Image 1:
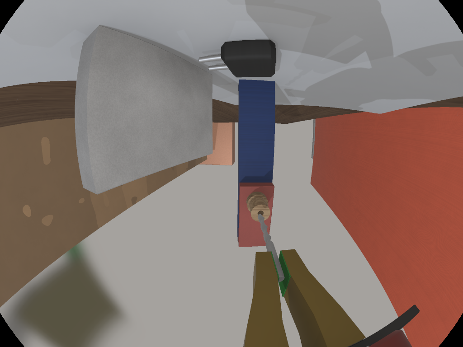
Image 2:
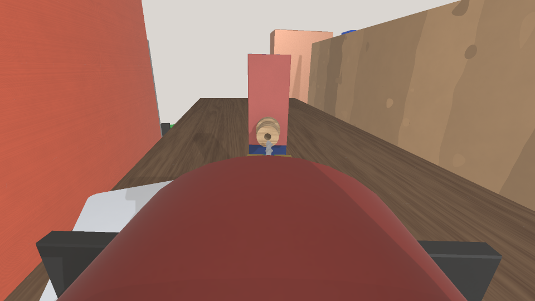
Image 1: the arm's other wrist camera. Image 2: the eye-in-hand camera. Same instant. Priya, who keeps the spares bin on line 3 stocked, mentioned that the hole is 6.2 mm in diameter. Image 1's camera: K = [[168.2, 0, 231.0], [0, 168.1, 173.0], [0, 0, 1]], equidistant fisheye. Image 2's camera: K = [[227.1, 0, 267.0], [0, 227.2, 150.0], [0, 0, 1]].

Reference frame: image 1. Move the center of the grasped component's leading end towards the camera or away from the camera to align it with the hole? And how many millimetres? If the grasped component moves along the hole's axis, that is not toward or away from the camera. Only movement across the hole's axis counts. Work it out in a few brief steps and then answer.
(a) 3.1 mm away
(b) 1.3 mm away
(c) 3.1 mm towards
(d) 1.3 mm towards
Image 1: leading end at (260, 215), hole at (260, 213)
Image 2: leading end at (269, 143), hole at (267, 136)
Let g be the gap along the axis, d the offset away from image 1's camera, and s the offset to the right in image 1
s ≈ -0.8 mm
In image 1 it looks 2.2 mm out along the axis: 0.51 g + 0.86 d = 2.2
In image 2 it looks 5.2 mm out along the axis: 0.28 g - 0.89 d + 0.35 s = 5.2
Solving: g = 9.6 mm, d = -3.1 mm
So: a

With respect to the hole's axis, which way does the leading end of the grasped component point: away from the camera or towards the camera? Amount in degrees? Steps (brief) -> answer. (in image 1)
If it were straight, the grasped component would be seen about 31° from end-on
It's seen about 31° from end-on
Its rear end leans 31 - 31 = 0°
So: 0°
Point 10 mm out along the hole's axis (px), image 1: (262, 218)
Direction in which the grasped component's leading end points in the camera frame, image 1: [0.00, -0.26, 0.96]
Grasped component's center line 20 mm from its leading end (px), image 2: (269, 151)
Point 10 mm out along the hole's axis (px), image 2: (267, 140)
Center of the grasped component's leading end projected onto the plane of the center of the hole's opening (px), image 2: (269, 139)
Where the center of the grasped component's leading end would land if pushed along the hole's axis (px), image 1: (259, 211)

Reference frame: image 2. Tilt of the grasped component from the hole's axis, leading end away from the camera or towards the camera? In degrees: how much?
0°
